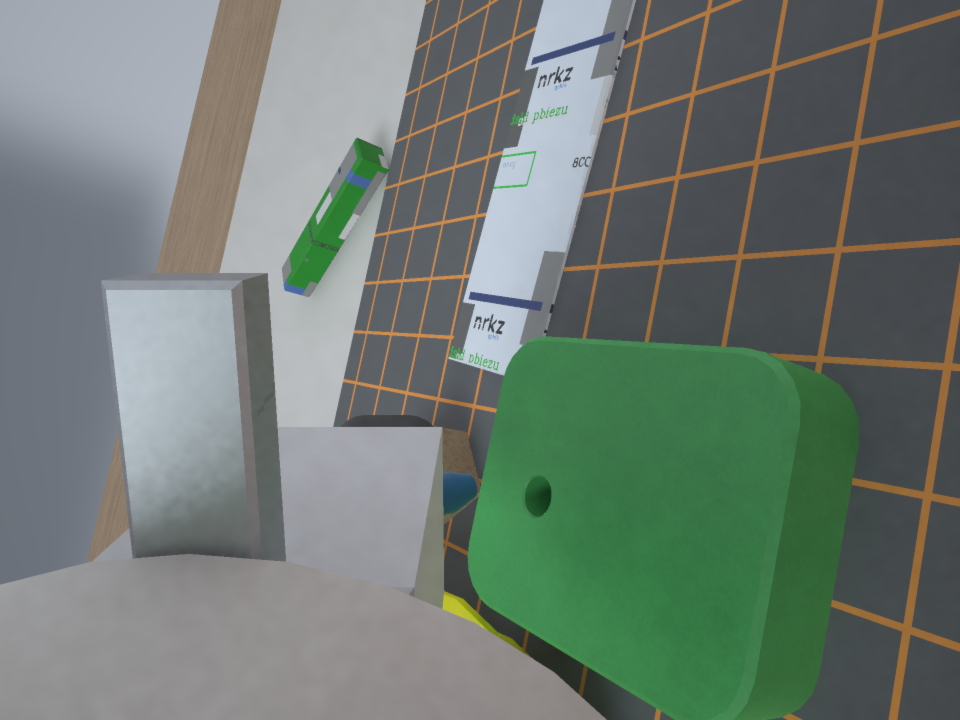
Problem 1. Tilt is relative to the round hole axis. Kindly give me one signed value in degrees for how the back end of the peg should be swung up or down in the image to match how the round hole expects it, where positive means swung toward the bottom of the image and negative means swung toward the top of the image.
-19°
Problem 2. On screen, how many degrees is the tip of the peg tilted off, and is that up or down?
19°, up
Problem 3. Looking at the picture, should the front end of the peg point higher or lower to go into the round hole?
lower
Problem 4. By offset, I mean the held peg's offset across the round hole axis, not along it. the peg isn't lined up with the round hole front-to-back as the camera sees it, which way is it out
back, away from the camera
